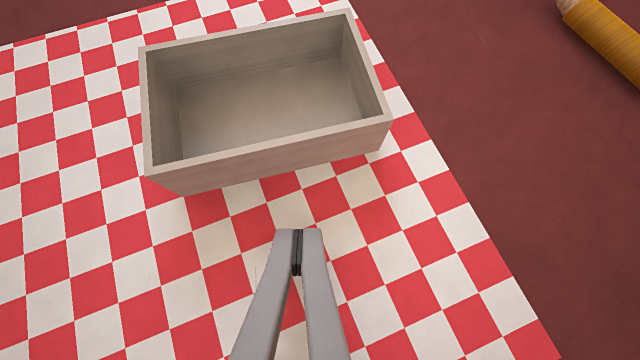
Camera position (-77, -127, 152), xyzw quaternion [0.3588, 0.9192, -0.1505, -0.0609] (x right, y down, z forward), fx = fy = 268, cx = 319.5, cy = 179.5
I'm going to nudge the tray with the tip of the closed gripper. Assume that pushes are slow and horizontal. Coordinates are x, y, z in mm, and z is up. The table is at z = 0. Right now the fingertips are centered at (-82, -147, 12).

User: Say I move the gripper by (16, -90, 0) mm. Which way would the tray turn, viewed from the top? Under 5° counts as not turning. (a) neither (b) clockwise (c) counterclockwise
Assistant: b

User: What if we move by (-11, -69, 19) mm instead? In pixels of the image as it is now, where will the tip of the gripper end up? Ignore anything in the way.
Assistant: (224, 116)

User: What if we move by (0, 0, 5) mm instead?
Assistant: (298, 233)

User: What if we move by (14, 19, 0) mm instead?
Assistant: (303, 283)
